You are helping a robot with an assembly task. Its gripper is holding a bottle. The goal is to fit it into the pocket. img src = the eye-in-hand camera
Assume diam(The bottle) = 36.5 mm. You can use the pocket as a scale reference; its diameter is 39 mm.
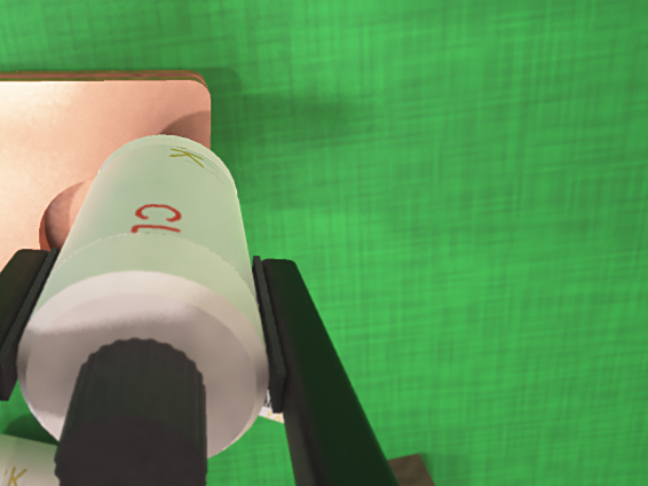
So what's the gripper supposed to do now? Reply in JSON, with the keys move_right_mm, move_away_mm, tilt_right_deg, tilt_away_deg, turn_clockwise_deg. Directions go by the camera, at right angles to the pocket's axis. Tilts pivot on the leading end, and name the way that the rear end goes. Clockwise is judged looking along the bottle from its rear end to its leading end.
{"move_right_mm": -14.4, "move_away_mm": 24.6, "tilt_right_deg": 1, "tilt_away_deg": -3, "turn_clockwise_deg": 0}
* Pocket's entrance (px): (103, 240)
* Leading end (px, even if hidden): (164, 200)
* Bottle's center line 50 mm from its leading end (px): (146, 343)
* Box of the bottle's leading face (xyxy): [100, 140, 228, 255]
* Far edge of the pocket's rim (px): (93, 295)
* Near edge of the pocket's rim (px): (114, 180)
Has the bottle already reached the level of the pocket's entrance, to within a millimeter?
No
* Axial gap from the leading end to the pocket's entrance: 19 mm
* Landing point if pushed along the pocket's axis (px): (166, 173)
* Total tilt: 4°
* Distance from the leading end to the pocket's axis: 28 mm
